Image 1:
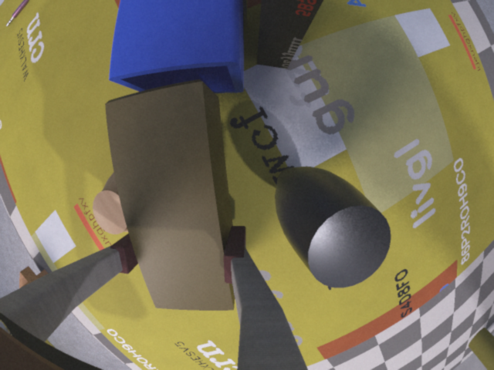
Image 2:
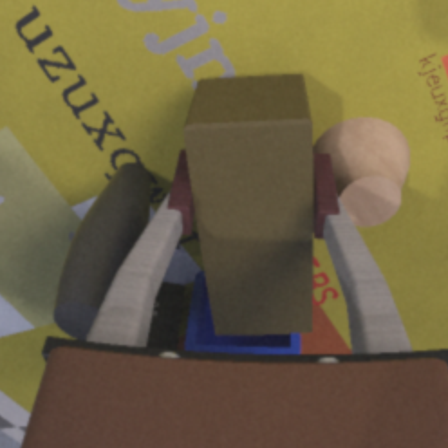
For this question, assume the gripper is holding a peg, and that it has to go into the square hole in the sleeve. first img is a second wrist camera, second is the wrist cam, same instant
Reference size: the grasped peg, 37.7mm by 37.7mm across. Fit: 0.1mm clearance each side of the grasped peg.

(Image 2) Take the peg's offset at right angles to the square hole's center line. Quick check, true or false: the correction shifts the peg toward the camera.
True
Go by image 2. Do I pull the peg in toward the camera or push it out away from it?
Pull it in toward the camera, 1.8 mm.
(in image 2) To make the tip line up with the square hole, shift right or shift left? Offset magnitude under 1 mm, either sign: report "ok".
left
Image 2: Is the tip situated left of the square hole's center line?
no
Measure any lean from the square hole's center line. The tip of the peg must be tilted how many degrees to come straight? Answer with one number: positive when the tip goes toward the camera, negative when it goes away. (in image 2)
-3°
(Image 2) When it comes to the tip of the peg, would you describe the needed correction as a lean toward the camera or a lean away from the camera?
Away
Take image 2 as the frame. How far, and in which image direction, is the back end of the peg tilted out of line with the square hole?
5° to the left
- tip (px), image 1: [167, 95]
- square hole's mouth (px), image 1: [185, 83]
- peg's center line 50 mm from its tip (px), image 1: [183, 210]
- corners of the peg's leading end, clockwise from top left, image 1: [109, 100], [199, 79], [215, 95], [148, 106]
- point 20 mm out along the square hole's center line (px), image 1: [185, 132]
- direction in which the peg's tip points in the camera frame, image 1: [-0.09, -0.96, -0.26]
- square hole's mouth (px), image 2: [244, 310]
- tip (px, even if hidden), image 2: [264, 302]
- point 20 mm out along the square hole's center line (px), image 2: [245, 278]
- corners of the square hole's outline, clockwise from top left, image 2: [203, 276], [288, 279], [291, 347], [195, 344]
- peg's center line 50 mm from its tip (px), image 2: [257, 206]
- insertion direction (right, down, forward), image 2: [-0.02, 0.88, 0.47]
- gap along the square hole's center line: 3.9 mm
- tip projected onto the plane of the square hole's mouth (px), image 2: [263, 308]
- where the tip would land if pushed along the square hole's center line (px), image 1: [168, 86]
